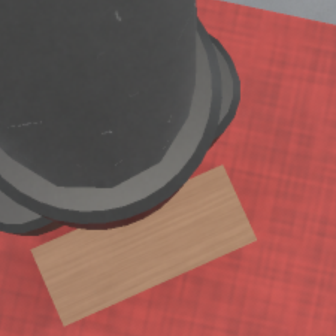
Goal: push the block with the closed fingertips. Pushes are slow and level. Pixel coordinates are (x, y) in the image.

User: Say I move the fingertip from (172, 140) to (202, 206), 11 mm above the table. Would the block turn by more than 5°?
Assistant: Yes.
